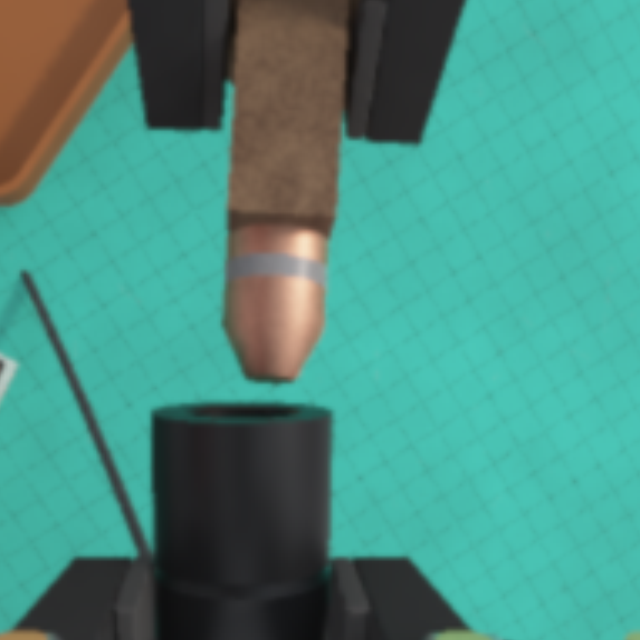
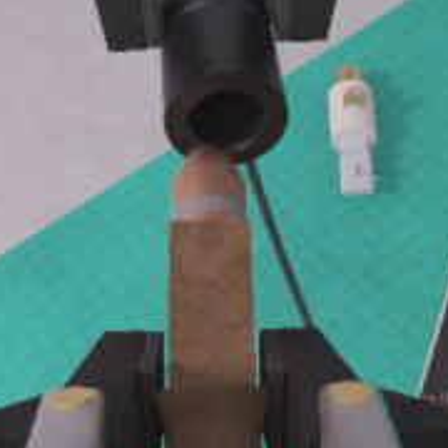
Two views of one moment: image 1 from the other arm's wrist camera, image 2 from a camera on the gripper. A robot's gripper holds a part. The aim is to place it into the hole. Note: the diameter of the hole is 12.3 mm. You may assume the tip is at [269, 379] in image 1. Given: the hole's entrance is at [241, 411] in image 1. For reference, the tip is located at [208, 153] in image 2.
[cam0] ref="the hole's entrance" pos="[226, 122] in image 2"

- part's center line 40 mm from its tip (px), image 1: [288, 48]
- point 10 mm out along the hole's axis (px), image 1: [241, 322]
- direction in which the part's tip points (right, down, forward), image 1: [-0.06, 1.00, -0.06]
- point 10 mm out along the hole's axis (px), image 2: [232, 167]
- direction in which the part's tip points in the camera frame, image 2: [-0.02, -0.94, 0.34]
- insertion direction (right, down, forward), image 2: [-0.08, -0.82, 0.56]
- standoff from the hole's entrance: 3 mm
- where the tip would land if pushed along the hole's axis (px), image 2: [207, 139]
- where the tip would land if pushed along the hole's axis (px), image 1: [269, 407]
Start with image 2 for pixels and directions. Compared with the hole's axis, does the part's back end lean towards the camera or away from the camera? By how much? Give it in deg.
away, 14.5°
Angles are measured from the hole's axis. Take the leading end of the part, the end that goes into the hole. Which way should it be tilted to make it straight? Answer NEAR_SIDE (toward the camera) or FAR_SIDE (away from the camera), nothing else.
FAR_SIDE
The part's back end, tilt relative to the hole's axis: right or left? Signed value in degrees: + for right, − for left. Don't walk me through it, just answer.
-4.3
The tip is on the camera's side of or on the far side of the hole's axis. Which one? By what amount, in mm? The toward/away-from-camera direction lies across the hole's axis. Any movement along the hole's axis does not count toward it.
far side, 3 mm
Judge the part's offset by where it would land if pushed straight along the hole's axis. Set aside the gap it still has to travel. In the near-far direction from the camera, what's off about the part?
It's too far from the camera.
